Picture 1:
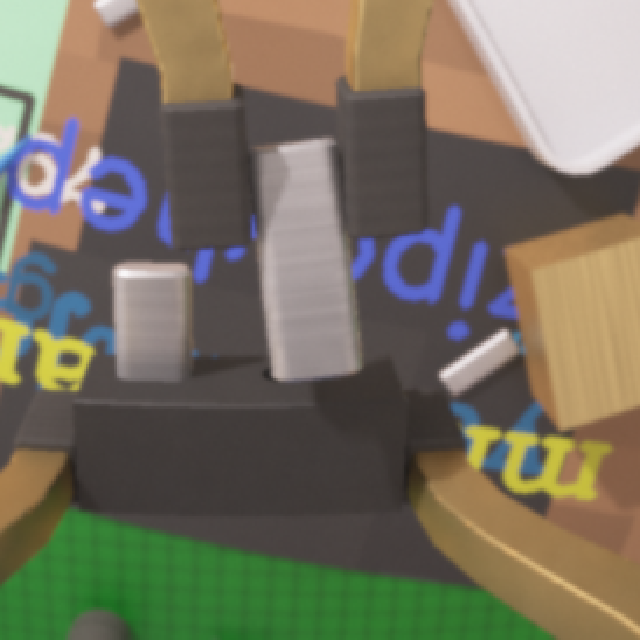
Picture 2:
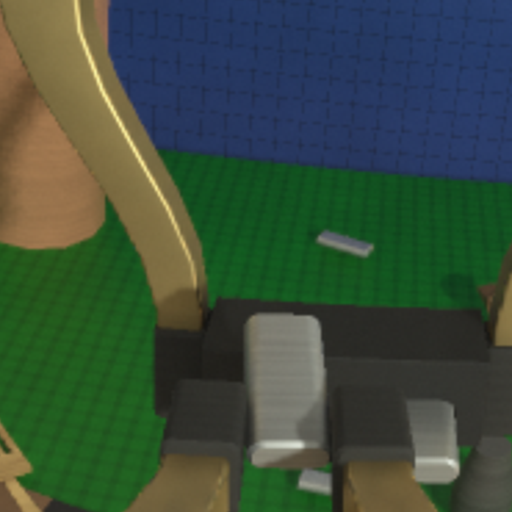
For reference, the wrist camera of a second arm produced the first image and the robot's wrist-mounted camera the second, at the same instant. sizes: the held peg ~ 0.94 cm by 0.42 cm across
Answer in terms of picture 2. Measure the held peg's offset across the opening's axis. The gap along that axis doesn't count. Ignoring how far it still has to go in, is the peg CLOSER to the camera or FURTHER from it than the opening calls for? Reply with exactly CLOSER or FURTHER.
CLOSER
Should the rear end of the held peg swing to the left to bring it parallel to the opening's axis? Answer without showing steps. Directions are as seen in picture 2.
Yes
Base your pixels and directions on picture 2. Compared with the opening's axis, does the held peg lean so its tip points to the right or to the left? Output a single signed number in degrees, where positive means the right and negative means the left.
-8
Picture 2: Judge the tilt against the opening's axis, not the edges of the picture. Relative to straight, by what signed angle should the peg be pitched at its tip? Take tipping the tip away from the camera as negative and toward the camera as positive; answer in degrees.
-7°
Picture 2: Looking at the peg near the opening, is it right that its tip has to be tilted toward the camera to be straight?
No
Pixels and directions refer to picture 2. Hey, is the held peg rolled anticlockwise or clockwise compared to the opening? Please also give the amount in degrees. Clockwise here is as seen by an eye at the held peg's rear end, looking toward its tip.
2° clockwise
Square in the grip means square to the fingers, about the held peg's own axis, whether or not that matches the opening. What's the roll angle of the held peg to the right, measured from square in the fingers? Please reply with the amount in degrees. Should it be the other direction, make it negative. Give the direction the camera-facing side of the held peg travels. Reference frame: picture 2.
2
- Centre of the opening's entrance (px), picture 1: (301, 373)
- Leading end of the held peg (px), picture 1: (318, 374)
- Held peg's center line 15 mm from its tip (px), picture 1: (302, 237)
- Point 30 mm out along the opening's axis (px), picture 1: (304, 141)
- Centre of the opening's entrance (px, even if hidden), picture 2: (288, 407)
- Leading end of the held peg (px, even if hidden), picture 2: (282, 325)
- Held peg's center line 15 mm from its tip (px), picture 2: (286, 401)
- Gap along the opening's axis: 8.3 mm
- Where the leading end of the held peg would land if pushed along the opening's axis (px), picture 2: (287, 295)
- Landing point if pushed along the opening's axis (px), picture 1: (316, 442)
